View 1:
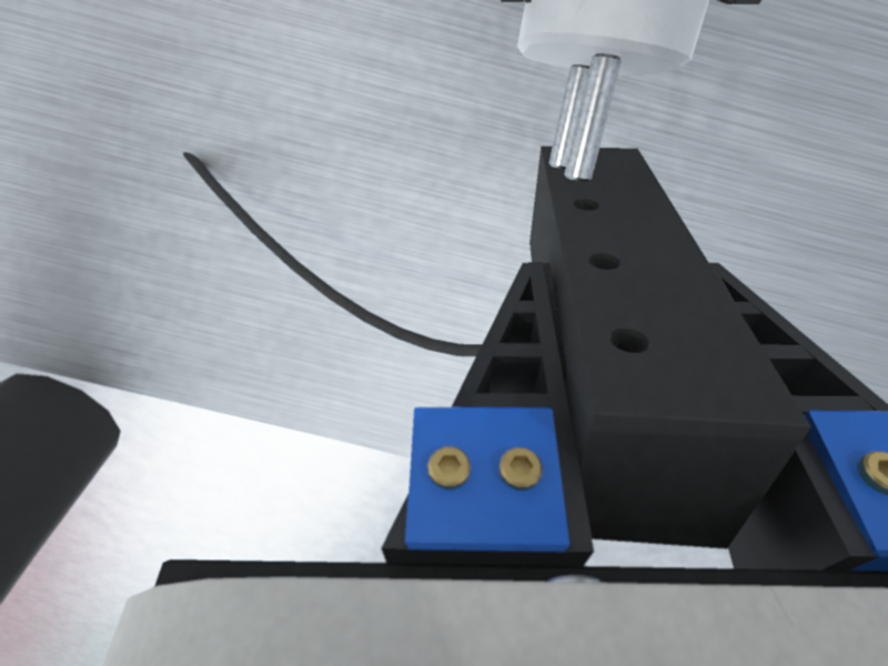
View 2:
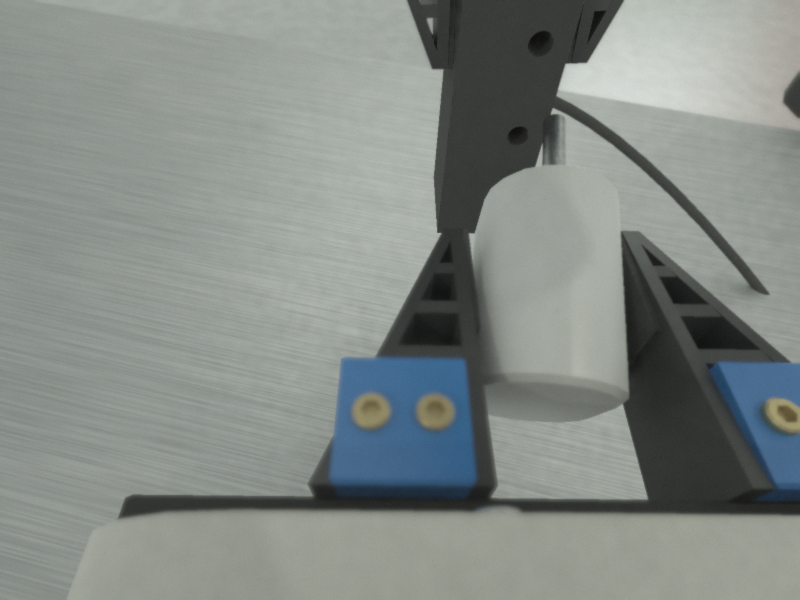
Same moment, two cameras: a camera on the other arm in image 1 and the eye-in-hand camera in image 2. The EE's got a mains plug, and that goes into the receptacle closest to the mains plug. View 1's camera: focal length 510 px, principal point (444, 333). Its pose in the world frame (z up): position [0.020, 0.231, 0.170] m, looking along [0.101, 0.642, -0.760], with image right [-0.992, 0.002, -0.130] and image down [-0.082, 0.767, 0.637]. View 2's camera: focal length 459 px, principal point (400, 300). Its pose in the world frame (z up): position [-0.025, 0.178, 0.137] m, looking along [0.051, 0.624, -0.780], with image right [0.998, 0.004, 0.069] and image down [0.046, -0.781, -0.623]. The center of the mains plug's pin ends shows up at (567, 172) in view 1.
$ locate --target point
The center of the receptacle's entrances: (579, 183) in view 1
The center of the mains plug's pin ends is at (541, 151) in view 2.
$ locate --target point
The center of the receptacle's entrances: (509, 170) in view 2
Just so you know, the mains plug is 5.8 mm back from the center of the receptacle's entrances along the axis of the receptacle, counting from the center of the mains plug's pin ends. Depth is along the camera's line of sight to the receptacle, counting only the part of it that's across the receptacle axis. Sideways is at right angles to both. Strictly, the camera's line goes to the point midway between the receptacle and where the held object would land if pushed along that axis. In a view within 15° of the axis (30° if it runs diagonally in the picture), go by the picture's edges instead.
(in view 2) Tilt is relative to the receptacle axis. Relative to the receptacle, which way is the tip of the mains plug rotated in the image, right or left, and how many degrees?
Right, 13 degrees
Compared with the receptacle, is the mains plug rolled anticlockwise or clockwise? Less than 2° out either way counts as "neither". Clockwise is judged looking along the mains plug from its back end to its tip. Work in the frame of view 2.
neither
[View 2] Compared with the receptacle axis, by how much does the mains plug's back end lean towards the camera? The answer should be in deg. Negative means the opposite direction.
-11
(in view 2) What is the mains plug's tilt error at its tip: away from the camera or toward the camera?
The tip is off by 11° toward the camera.
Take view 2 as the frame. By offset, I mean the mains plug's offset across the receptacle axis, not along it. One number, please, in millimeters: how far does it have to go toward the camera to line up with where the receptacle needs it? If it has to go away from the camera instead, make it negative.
-6.7 mm
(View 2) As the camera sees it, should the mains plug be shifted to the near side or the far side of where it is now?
the far side
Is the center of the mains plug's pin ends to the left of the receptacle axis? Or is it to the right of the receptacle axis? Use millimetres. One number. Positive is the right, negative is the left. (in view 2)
7.8
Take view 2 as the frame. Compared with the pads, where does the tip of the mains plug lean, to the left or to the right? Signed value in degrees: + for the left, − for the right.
-7
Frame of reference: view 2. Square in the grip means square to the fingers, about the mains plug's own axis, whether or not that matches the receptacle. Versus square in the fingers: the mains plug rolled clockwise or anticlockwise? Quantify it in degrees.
Anticlockwise, 1°
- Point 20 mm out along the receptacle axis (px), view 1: (598, 73)
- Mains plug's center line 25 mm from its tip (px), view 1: (606, 9)
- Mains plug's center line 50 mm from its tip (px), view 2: (535, 370)
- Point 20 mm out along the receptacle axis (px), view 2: (522, 226)
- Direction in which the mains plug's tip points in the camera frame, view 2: [0.13, -0.92, 0.38]
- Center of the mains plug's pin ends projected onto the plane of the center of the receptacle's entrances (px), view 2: (536, 136)
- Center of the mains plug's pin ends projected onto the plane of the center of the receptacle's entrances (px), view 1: (562, 203)
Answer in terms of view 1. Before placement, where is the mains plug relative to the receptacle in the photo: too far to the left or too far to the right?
It's too far to the left.
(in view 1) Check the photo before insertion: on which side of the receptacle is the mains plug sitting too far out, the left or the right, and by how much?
The left, 2.5 mm
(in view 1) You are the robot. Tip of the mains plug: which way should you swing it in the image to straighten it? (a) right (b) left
a
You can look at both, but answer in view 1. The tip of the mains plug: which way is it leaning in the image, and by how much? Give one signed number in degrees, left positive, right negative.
4°
